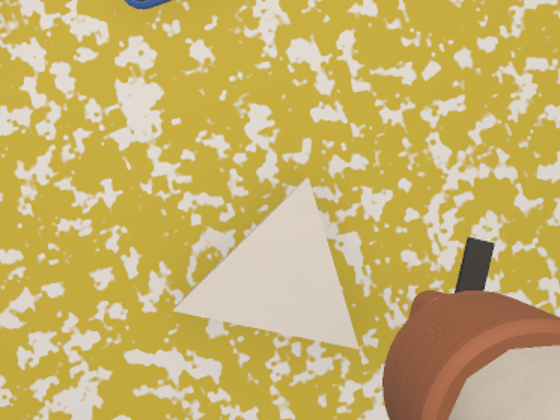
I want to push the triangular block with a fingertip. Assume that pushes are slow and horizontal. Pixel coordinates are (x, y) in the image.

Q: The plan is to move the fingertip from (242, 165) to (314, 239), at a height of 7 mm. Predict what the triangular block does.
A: It slides, and turns clockwise by about 30° (seen from above).
